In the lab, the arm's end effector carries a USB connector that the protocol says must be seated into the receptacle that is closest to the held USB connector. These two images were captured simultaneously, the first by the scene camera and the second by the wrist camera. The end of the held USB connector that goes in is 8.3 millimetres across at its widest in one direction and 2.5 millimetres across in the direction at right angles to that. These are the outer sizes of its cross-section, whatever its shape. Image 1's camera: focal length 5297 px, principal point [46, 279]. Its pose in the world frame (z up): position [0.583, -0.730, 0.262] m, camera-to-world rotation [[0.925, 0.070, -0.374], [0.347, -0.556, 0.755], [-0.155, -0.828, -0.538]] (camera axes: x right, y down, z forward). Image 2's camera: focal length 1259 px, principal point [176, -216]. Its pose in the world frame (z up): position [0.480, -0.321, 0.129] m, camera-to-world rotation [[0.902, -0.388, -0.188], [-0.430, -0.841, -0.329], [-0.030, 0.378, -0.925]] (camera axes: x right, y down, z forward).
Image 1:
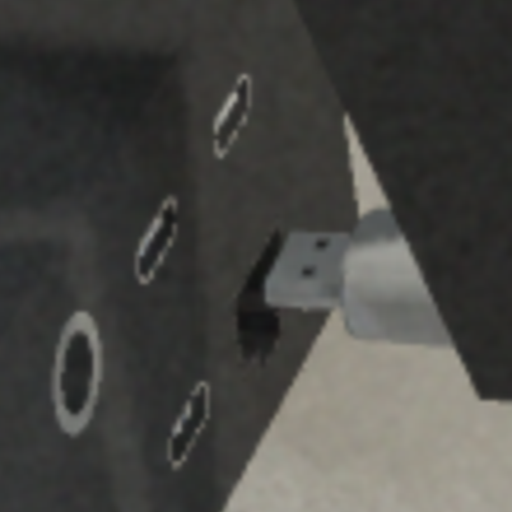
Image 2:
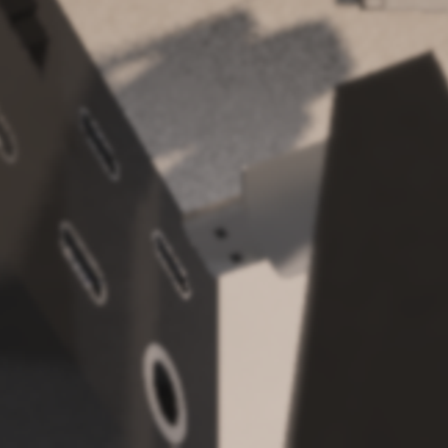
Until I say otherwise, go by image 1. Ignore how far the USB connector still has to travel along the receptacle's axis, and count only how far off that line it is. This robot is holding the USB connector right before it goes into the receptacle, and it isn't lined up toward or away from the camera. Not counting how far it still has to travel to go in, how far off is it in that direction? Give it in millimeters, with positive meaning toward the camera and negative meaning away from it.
+2.3 mm
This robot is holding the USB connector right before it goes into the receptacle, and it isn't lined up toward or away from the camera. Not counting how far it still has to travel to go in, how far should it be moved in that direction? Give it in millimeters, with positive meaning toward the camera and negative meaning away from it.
-2.3 mm
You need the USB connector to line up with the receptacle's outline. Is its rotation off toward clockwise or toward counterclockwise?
It's off toward counterclockwise.
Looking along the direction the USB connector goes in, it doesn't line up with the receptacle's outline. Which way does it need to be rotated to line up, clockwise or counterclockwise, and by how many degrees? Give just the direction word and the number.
clockwise 4
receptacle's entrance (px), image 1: [157, 240]
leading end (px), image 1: [278, 268]
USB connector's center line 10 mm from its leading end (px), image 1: [396, 275]
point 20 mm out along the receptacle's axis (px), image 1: [390, 256]
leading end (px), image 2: [197, 246]
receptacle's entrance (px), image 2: [82, 263]
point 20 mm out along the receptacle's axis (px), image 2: [265, 197]
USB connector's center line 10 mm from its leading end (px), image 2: [290, 214]
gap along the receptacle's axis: 11.4 mm
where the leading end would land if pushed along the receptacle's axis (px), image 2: [94, 282]
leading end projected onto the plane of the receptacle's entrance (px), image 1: [145, 258]
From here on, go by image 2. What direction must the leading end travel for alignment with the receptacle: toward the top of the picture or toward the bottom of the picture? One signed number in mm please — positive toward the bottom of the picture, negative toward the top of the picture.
-2.2
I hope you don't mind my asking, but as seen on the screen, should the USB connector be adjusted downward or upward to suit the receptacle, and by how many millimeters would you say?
Upward, 2.2 mm
